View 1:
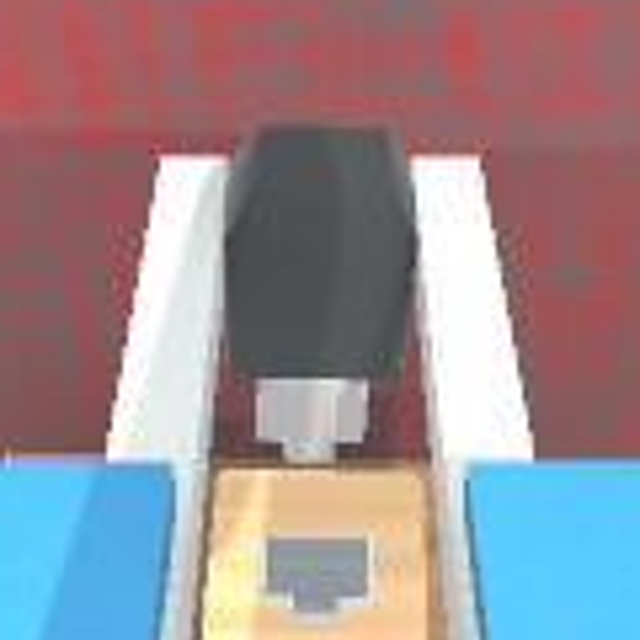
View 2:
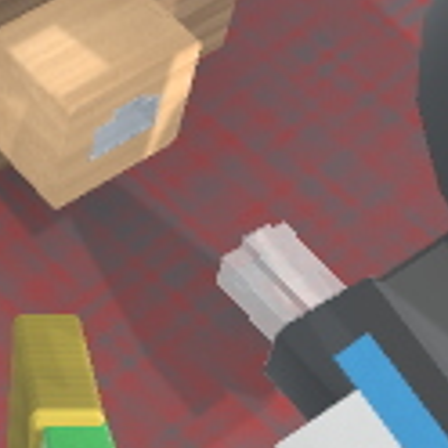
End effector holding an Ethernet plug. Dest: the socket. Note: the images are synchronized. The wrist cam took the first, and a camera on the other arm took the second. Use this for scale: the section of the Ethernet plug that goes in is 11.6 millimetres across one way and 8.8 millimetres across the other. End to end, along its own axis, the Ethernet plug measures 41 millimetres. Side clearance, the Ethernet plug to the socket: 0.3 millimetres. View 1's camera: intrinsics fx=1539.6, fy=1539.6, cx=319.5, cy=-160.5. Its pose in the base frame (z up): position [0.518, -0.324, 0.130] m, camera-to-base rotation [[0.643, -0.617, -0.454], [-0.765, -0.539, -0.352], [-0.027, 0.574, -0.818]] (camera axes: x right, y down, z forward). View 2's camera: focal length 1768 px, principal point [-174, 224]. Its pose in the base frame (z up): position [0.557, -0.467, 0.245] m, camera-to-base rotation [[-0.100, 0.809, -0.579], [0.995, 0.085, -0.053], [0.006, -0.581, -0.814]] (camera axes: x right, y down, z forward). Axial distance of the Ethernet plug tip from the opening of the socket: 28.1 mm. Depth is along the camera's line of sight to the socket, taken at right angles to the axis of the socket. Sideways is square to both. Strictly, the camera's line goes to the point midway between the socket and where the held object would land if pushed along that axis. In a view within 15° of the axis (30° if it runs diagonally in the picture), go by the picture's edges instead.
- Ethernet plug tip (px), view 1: [309, 416]
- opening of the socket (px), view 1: [316, 566]
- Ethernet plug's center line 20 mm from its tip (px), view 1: [316, 300]
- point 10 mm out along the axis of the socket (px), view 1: [316, 519]
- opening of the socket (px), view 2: [125, 127]
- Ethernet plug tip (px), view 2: [249, 251]
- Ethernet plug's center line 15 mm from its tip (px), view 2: [315, 322]
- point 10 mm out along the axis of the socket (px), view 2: [167, 169]
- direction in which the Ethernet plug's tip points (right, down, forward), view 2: [-0.53, -0.69, 0.49]
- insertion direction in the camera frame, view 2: [-0.56, -0.67, 0.48]
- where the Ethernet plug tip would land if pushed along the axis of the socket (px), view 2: [128, 129]
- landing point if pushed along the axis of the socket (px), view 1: [310, 556]
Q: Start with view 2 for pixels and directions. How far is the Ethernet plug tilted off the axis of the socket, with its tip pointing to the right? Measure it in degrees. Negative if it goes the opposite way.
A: 2
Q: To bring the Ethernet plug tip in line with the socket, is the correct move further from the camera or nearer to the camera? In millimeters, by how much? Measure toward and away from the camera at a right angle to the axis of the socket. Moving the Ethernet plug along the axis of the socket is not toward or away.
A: 1.5 mm nearer
